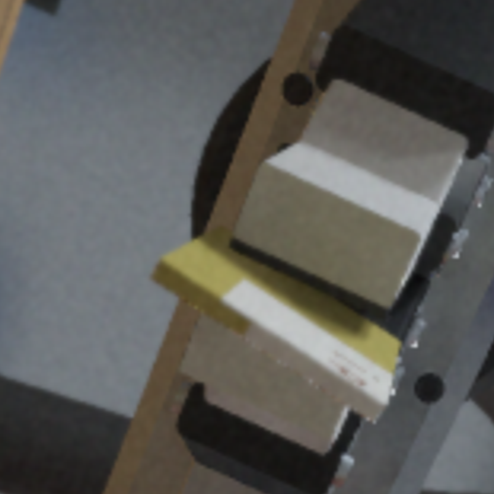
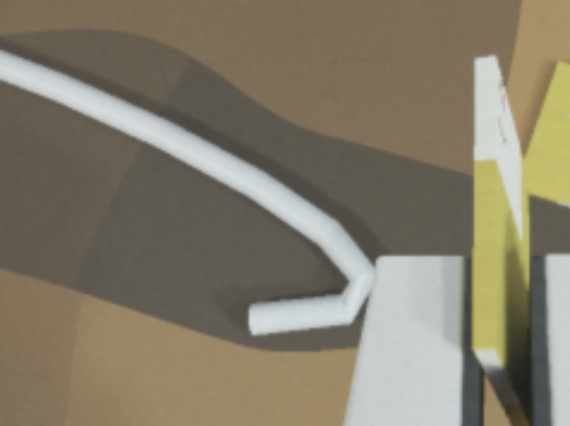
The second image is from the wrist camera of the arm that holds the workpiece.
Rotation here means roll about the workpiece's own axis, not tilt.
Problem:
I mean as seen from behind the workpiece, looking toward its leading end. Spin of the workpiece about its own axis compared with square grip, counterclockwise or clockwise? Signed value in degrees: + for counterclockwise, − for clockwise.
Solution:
+9
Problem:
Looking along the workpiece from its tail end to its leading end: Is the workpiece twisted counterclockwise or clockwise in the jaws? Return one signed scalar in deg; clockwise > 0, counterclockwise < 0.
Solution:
-9
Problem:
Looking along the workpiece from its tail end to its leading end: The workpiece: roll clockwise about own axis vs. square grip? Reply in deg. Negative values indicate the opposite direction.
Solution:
-9
